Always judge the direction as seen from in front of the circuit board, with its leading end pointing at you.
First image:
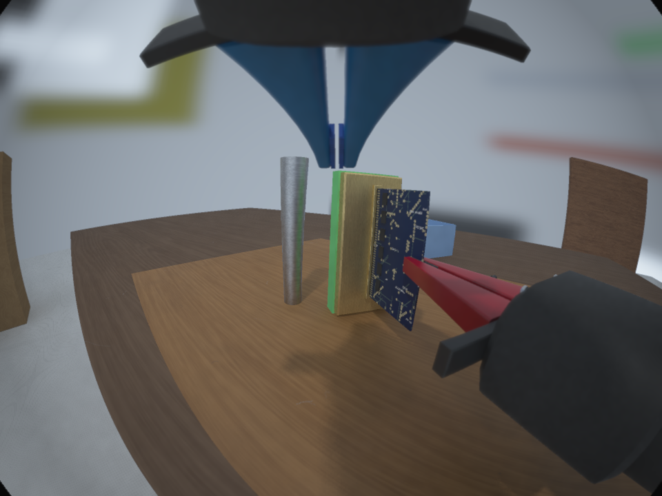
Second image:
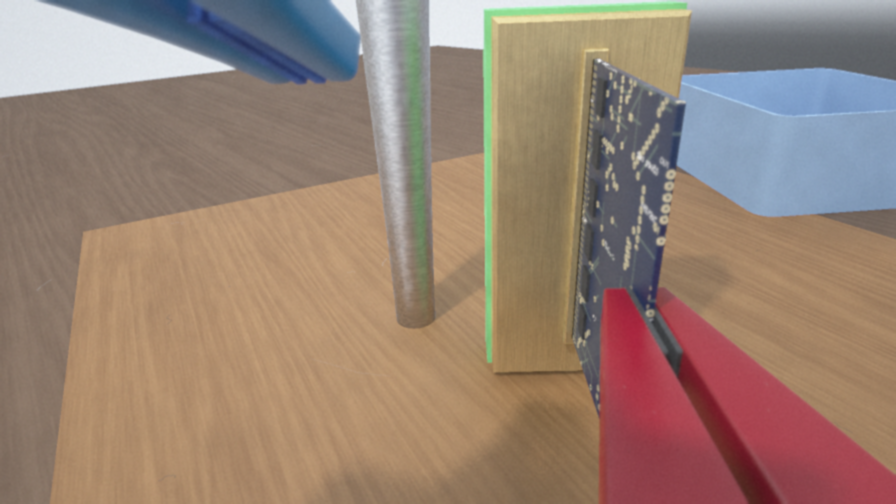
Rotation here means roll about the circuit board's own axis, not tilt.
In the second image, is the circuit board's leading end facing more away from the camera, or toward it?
Away
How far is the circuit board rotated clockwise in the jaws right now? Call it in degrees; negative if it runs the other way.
0
